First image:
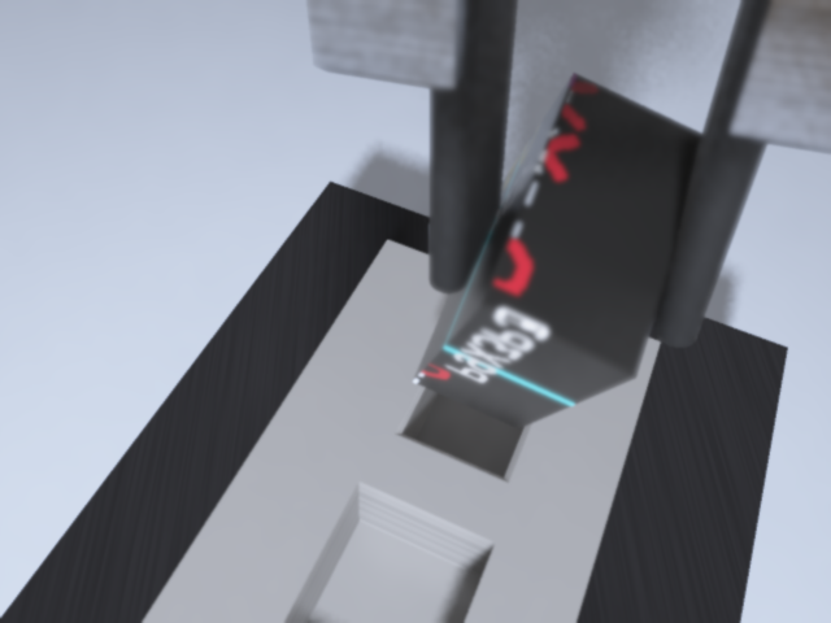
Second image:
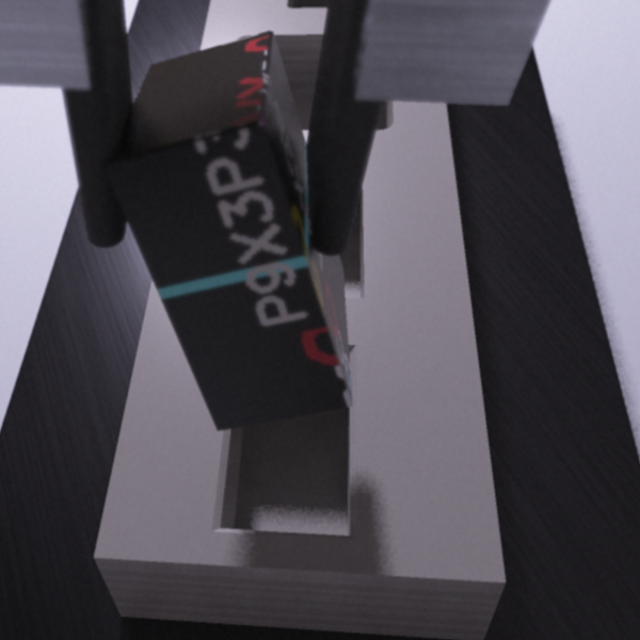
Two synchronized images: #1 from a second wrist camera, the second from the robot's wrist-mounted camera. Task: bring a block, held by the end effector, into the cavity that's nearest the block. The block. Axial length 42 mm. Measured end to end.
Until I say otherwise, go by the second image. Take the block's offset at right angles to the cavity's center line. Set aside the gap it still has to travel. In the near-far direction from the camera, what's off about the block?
It's too far from the camera.
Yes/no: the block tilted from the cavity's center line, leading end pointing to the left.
no
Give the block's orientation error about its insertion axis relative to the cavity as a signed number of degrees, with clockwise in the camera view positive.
-4.2°
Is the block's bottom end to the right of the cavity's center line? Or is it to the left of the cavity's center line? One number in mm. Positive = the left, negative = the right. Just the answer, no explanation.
0
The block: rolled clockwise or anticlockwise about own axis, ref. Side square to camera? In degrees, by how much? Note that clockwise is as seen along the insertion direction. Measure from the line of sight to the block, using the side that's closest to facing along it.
clockwise, 12.8°
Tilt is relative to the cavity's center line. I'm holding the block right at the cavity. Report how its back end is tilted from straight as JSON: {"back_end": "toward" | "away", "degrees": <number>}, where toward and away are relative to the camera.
{"back_end": "away", "degrees": 16.2}
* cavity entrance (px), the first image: x=486, y=378
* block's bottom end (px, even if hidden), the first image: x=499, y=316
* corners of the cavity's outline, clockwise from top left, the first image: x=471, y=296, x=563, y=331, x=505, y=475, x=401, y=431
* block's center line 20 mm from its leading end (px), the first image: x=540, y=276
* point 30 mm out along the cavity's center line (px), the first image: x=511, y=280
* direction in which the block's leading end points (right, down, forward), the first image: [-0.18, 0.28, 0.94]
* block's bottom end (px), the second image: x=287, y=344
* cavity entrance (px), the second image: x=289, y=430
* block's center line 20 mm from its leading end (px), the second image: x=247, y=233
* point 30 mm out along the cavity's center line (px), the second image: x=283, y=318
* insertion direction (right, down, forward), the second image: [0.08, 0.68, 0.73]
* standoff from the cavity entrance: 22 mm
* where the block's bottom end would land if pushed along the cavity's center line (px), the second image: x=291, y=423
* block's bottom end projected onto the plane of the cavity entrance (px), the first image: x=483, y=383
